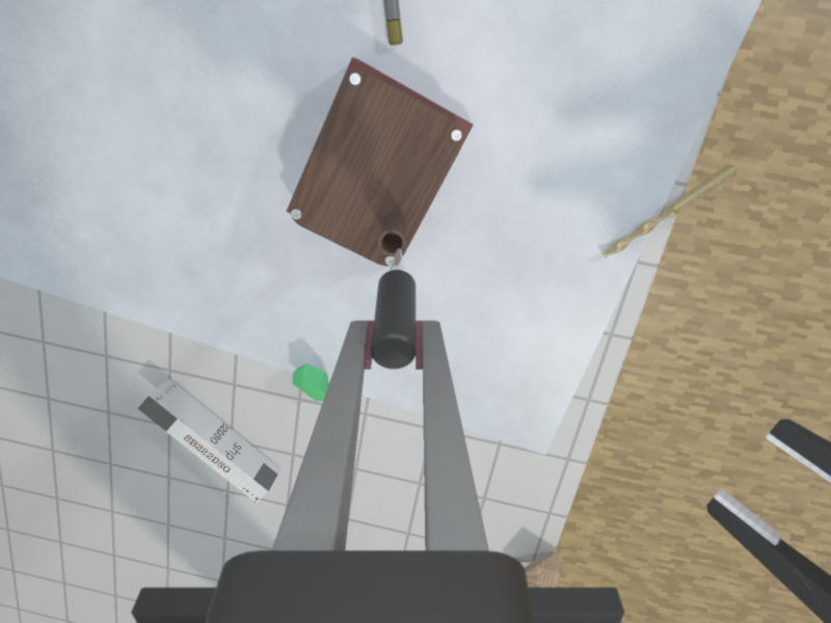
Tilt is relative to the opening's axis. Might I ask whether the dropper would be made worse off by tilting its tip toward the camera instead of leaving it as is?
Yes
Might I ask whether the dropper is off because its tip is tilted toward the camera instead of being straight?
Yes
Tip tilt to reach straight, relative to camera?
10° away from the camera.
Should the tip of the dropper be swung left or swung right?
It should be swung right.
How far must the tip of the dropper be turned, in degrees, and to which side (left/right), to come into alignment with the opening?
2 degrees, right
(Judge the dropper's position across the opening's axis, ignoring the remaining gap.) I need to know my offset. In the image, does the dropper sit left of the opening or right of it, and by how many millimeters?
Right of it, 4 mm
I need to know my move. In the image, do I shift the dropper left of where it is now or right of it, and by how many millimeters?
Left of it, 4 mm
